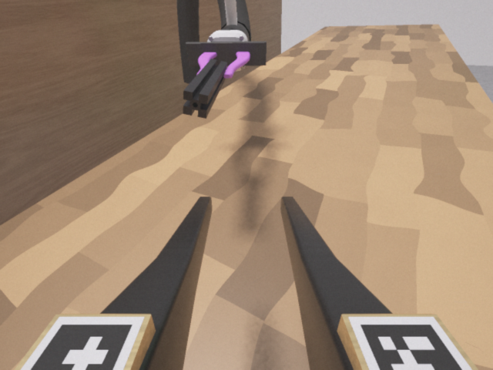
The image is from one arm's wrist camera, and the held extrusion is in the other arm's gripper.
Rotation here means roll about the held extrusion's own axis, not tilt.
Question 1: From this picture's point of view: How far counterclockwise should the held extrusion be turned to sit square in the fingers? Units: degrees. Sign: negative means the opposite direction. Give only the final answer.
11.7
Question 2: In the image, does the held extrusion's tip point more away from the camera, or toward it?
toward
